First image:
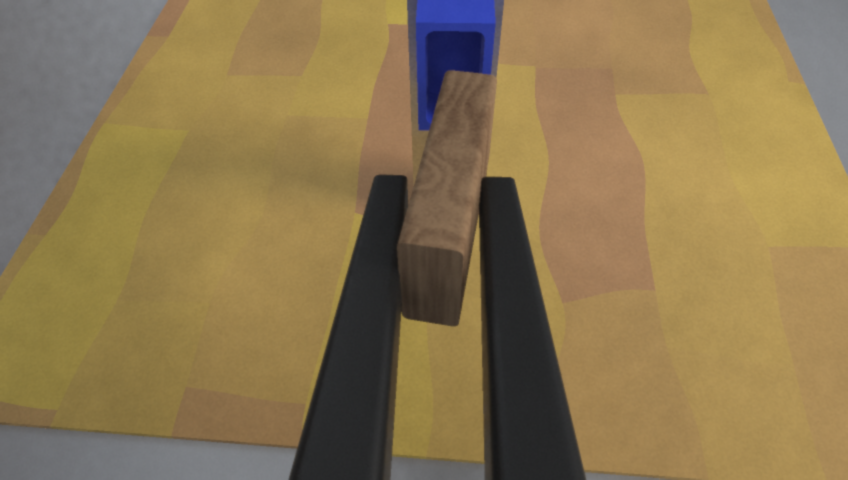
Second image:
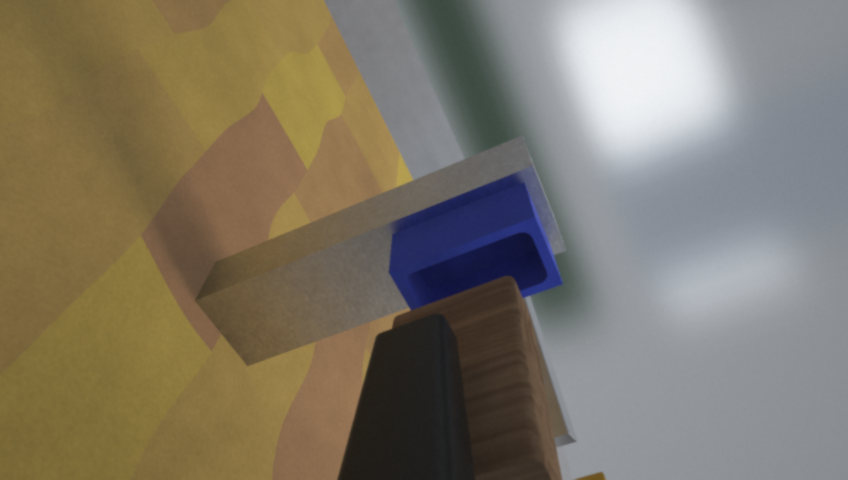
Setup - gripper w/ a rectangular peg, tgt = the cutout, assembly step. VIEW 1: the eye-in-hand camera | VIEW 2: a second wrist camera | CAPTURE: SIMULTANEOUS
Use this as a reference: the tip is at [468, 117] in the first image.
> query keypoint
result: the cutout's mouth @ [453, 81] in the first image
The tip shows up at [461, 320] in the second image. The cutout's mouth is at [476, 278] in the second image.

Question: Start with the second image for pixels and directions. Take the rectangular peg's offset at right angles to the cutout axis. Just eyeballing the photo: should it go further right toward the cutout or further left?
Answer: It should go further right.
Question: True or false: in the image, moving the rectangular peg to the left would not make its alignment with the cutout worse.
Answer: False
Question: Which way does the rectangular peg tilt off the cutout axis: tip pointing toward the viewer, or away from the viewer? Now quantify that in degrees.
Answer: away, 9°
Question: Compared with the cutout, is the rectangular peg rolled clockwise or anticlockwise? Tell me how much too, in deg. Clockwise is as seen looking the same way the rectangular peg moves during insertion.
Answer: 0°
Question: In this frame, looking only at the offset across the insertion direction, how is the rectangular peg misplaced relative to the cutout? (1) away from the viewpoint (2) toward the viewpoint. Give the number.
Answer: 1
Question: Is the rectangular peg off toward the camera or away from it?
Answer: away
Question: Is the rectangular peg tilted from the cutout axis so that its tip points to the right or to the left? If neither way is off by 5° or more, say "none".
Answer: none
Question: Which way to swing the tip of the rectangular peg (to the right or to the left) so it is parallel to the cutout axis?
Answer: left
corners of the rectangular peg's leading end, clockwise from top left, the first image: [444, 69], [497, 75], [489, 159], [442, 153]
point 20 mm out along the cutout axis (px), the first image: [452, 158]
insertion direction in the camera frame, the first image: [0.04, -0.79, 0.61]
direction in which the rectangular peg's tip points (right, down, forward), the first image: [0.19, -0.77, 0.60]
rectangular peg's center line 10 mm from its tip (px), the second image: [461, 356]
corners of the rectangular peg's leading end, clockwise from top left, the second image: [390, 317], [512, 273], [533, 323], [415, 363]
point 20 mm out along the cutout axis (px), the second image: [486, 365]
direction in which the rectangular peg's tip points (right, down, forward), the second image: [0.06, -0.39, 0.92]
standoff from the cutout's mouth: 5.4 mm
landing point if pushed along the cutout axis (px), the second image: [460, 299]
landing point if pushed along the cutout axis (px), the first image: [468, 98]
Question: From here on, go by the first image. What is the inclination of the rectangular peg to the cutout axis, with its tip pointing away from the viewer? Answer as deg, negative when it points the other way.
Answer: 1
